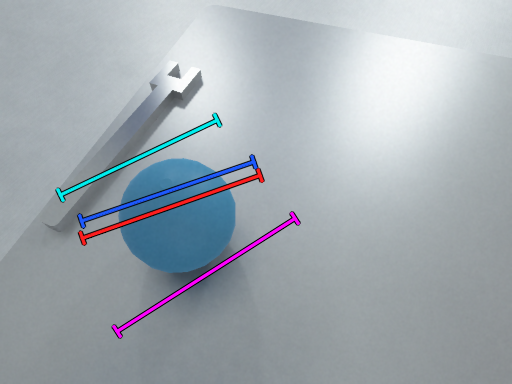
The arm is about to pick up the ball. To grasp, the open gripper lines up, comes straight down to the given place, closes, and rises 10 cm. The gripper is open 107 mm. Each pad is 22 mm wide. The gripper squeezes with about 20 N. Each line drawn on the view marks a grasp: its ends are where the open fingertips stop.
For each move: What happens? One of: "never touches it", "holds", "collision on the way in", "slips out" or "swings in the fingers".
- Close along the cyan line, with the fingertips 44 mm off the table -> never touches it
